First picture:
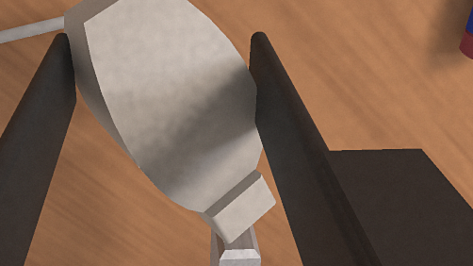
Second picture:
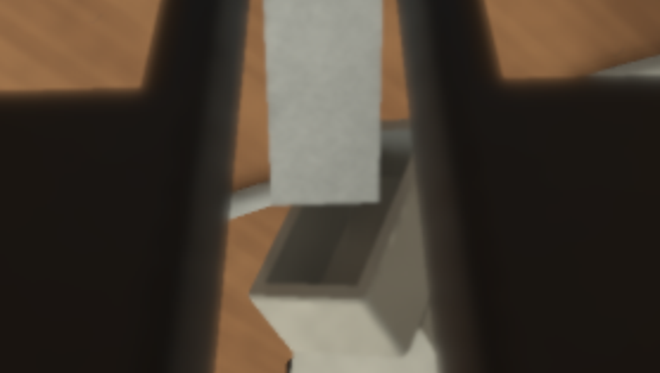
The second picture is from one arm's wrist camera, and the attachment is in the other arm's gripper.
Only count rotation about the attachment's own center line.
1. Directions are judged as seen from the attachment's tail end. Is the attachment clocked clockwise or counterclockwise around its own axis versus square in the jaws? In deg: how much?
26 deg counterclockwise

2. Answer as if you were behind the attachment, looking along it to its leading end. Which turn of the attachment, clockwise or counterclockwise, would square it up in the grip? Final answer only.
Clockwise

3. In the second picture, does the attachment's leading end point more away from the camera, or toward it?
Toward

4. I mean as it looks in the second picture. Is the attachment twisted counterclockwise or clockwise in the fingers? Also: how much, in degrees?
26 deg clockwise

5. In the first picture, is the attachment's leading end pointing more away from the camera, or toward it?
Away
